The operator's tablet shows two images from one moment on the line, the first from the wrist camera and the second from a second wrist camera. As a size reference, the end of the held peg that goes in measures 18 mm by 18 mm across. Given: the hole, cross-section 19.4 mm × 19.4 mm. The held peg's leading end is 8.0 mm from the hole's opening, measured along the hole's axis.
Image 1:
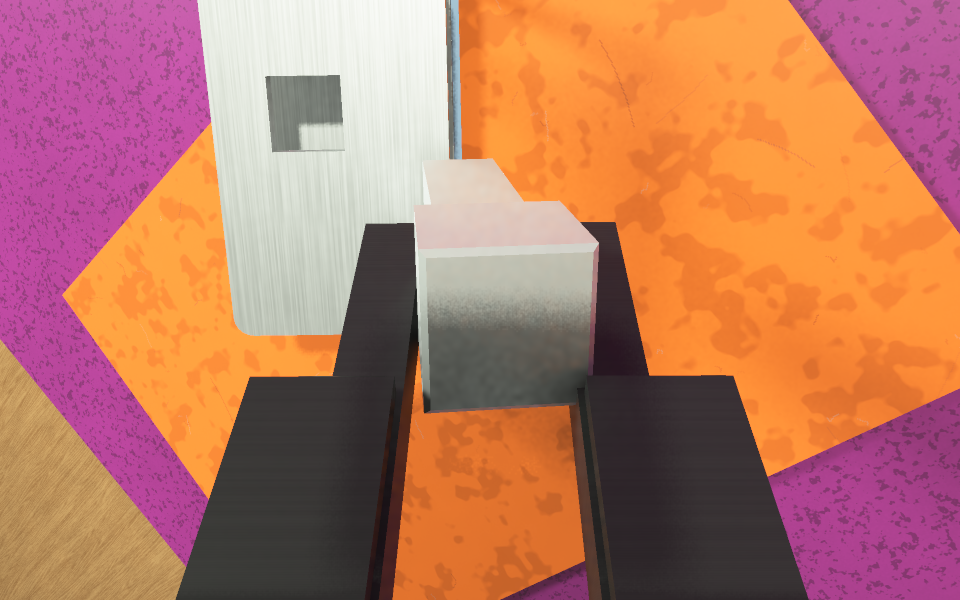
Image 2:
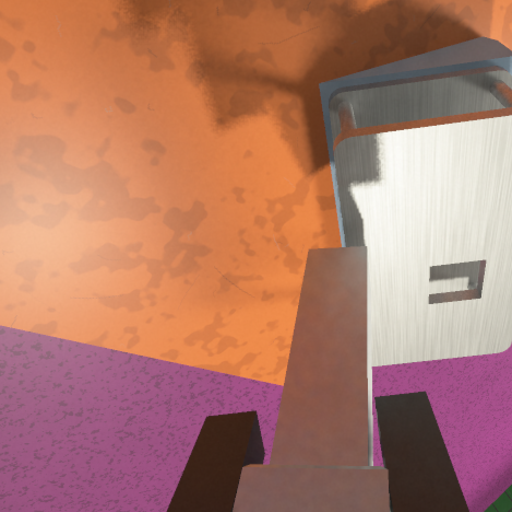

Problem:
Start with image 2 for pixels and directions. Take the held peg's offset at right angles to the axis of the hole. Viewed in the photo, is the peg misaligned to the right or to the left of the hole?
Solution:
Left

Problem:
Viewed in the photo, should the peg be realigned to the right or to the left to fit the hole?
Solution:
Right

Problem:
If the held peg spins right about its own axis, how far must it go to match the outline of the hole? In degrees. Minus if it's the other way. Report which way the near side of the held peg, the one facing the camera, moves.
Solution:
-0.3

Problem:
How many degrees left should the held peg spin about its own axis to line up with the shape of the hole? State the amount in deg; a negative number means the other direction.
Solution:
0.3

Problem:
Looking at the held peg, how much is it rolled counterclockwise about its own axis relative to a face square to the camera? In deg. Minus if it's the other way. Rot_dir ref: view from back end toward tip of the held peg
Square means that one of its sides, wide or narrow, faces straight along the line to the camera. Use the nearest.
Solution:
9.2

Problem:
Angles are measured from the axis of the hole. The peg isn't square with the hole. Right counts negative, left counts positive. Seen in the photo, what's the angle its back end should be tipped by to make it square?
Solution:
-5.5°

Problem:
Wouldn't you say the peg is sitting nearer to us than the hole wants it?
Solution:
Yes

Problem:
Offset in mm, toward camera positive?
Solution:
26.4 mm

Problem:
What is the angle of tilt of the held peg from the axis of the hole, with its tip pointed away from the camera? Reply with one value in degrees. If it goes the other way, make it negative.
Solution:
4.2

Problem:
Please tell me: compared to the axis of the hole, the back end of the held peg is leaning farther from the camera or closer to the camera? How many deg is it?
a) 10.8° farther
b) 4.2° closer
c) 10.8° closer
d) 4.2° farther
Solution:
b
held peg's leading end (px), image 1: [458, 194]
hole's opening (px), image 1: [305, 114]
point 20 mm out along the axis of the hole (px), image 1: [286, 118]
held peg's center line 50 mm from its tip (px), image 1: [477, 246]
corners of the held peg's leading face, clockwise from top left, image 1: [422, 160], [492, 158], [492, 226], [424, 229]
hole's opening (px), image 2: [456, 282]
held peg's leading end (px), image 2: [340, 270]
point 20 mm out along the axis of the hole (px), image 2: [473, 327]
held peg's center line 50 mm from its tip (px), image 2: [329, 418]
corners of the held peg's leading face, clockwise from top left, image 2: [308, 249], [367, 246], [371, 290], [316, 292]
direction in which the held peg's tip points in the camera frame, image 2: [0.07, -0.58, 0.81]
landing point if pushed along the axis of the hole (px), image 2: [339, 253]
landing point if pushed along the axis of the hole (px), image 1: [459, 189]
